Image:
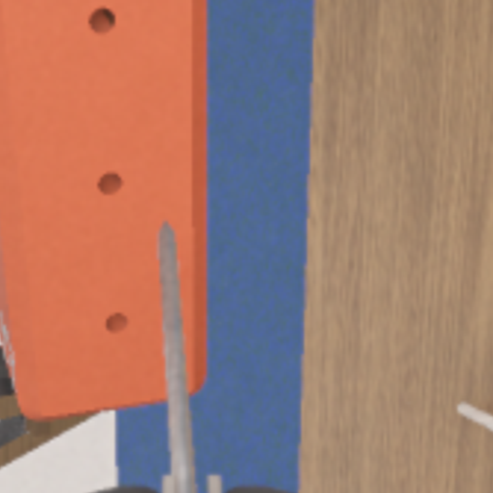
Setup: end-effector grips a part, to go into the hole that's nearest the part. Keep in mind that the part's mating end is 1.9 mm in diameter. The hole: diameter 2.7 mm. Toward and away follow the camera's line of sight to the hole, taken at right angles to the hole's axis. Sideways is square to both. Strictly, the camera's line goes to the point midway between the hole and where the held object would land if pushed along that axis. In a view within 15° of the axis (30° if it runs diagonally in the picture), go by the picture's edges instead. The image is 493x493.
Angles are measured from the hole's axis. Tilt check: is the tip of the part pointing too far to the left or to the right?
right

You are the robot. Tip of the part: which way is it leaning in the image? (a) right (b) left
a

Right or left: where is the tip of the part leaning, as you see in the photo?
right

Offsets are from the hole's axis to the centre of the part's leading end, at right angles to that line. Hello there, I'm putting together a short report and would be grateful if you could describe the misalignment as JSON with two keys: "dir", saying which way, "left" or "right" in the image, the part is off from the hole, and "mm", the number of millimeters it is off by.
{"dir": "right", "mm": 3.5}
